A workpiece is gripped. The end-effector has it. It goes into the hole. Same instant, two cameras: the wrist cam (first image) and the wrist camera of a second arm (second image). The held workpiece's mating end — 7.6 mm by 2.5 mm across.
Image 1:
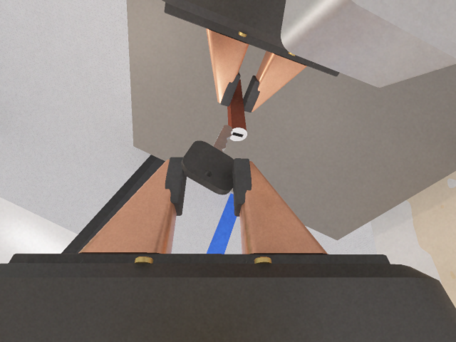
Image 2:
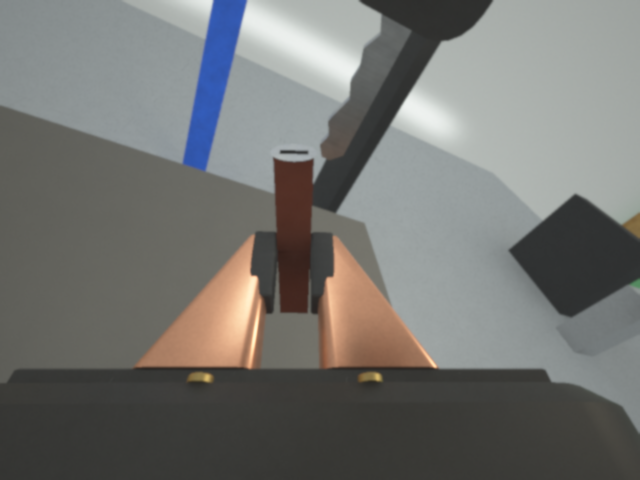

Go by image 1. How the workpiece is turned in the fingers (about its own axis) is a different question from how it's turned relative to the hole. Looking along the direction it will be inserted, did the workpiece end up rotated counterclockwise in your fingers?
No
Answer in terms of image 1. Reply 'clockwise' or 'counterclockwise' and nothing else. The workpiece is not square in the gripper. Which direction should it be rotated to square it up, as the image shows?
counterclockwise
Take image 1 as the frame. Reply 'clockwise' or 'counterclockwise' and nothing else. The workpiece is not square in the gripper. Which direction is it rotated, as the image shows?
clockwise
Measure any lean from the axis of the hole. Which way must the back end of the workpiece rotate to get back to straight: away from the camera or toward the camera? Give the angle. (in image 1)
Away from the camera, 20.6°
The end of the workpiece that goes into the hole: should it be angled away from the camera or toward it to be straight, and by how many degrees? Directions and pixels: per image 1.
Toward the camera, 20.6°
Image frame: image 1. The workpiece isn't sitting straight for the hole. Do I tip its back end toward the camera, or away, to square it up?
Away
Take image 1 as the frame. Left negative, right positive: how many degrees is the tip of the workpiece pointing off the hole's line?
11.6°
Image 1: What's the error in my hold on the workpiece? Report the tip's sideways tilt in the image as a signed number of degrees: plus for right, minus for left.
11.6°
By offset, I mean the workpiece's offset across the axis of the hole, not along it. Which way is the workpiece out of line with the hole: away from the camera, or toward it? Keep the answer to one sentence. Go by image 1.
It is out of line toward the camera.
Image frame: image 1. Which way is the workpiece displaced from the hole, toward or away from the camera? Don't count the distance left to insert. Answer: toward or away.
toward
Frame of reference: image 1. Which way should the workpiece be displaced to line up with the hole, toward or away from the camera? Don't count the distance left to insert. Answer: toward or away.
away
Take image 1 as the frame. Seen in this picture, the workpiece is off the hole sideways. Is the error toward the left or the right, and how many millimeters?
Toward the left, 6 mm
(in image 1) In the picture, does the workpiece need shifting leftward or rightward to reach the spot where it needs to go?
It needs shifting rightward.
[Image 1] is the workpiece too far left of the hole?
yes
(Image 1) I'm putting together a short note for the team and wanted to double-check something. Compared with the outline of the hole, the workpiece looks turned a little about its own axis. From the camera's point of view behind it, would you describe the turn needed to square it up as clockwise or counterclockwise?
Counterclockwise
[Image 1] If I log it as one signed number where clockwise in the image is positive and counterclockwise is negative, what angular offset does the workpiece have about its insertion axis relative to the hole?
7.3°
